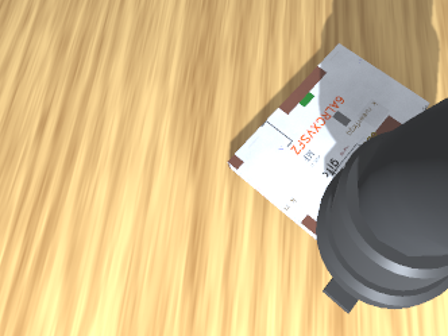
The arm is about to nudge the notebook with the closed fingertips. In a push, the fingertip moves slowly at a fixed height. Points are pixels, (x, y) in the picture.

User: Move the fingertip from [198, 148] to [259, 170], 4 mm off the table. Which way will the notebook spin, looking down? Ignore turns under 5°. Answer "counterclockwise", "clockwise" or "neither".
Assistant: counterclockwise

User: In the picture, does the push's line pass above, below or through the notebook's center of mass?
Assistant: Below it

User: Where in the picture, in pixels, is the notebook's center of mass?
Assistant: [330, 134]

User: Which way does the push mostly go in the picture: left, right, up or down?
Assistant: right
